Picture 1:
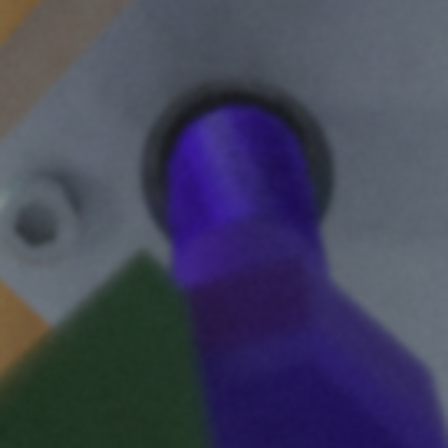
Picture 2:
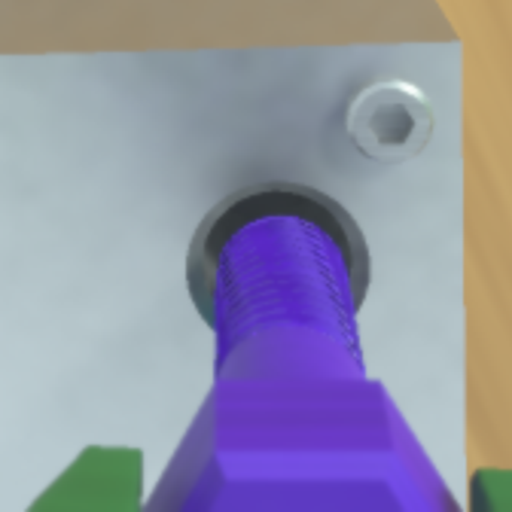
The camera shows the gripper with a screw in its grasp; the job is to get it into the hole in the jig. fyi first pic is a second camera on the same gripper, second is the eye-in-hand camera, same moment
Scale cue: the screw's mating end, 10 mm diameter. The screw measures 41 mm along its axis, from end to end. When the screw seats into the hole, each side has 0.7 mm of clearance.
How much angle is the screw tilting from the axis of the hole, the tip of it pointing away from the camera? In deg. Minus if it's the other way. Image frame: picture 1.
-3
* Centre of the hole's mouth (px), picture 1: (236, 174)
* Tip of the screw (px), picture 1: (238, 171)
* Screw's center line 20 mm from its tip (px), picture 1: (252, 304)
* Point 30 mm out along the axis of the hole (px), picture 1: (259, 366)
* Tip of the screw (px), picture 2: (280, 276)
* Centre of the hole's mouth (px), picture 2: (277, 269)
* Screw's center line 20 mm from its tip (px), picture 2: (291, 406)
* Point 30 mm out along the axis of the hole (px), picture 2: (316, 503)
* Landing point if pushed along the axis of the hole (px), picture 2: (280, 273)
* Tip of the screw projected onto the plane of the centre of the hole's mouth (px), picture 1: (238, 169)

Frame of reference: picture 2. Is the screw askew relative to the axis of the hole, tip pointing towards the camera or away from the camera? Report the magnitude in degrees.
3° away

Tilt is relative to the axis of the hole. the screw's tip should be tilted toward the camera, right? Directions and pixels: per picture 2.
yes
